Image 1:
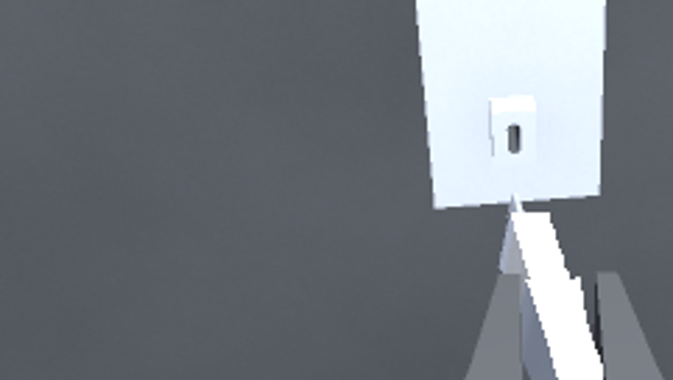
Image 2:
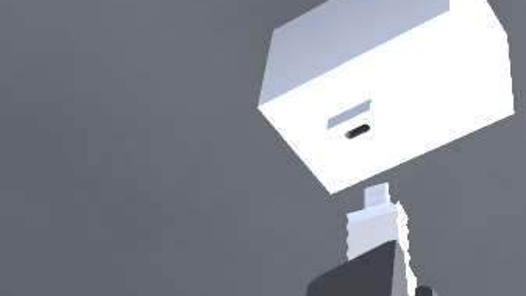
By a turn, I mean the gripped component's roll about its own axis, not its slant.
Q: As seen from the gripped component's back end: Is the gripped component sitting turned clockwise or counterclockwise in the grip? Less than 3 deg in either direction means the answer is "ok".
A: clockwise
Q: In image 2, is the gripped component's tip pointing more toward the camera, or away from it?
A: away
